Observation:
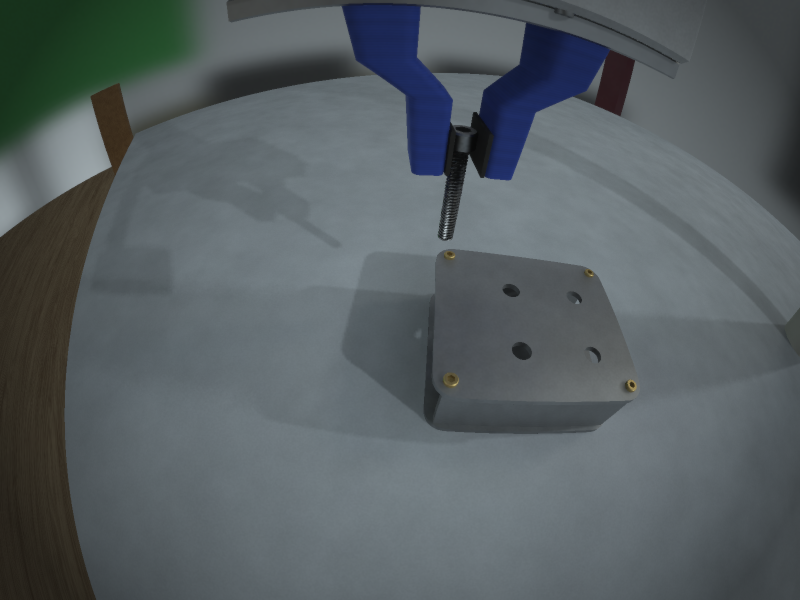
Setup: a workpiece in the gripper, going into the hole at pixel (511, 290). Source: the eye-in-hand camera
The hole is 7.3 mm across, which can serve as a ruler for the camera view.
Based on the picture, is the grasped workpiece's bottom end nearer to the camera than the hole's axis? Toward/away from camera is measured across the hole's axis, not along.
no

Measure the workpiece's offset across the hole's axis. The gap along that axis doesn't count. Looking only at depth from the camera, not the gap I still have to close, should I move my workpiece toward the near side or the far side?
Toward the near side.

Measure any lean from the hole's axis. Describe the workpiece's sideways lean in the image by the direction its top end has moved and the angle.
Right, 2°

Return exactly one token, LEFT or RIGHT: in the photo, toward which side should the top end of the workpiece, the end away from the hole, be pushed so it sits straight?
LEFT

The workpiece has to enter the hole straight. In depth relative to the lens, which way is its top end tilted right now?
Toward the lens

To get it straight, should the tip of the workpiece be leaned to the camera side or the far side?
Lean it 3° to the camera side.

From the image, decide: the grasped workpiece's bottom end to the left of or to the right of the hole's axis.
left

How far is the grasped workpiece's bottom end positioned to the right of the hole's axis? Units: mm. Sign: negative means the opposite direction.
-30
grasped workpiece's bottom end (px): (445, 236)
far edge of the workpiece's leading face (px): (446, 232)
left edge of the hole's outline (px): (502, 287)
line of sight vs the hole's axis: 49°
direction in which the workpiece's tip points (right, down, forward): [-0.05, 0.63, 0.77]
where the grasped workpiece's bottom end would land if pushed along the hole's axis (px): (440, 265)
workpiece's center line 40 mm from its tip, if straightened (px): (459, 133)
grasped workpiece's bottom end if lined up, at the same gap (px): (521, 261)
